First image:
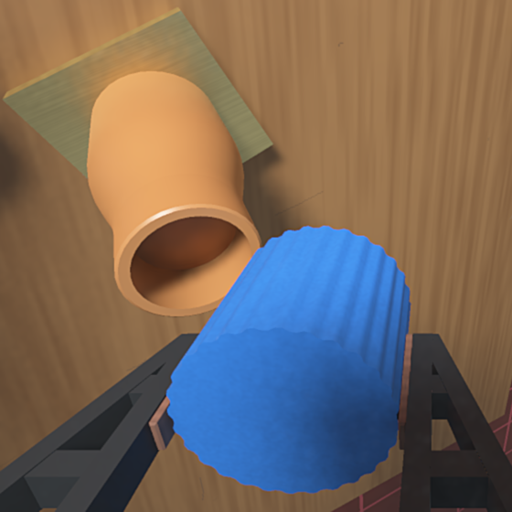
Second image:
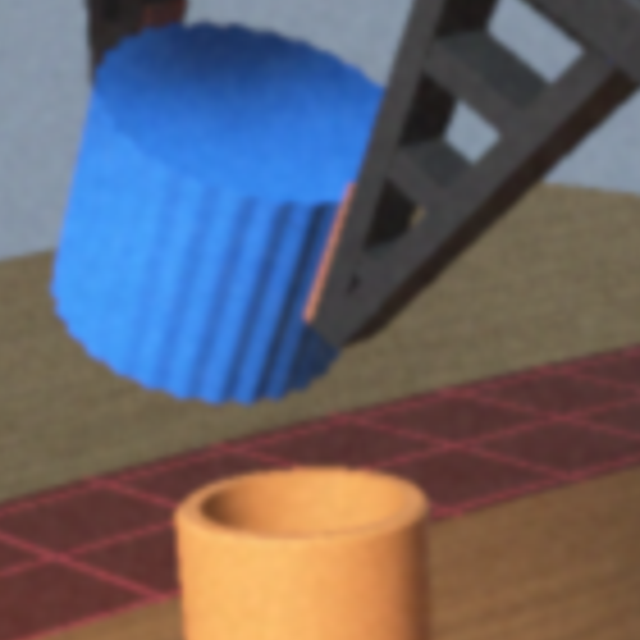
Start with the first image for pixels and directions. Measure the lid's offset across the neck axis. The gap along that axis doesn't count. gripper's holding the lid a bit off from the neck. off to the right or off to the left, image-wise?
to the right
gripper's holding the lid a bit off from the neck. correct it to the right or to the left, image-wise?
to the left
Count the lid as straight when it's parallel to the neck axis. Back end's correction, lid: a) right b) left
a
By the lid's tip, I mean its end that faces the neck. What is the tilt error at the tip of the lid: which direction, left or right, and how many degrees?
Right, 31°
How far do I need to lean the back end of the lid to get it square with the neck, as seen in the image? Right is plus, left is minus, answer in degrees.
31°
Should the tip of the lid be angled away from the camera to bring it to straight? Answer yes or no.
no
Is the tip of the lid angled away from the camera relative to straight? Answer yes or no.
yes
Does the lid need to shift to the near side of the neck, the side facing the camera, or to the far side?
near
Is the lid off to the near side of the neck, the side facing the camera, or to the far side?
far
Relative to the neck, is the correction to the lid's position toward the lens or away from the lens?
Toward the lens
